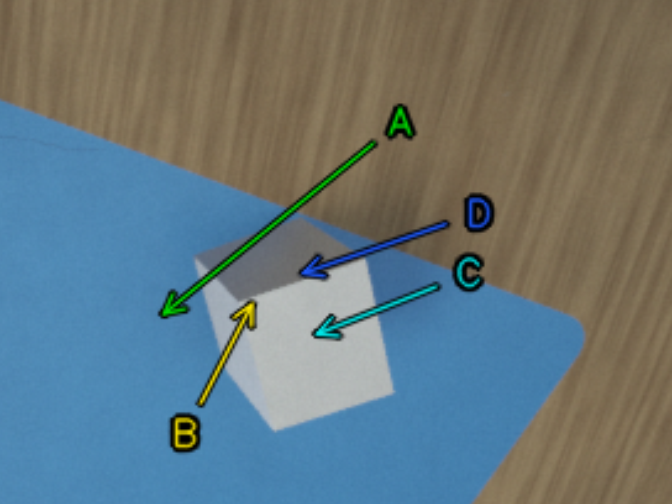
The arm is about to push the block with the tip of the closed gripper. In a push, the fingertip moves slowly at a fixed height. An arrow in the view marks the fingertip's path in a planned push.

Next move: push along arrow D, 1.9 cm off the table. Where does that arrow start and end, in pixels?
From [446, 224] to [303, 273]

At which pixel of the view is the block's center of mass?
[288, 320]

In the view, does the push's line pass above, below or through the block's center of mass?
Above it

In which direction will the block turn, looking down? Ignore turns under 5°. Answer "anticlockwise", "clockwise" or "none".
anticlockwise
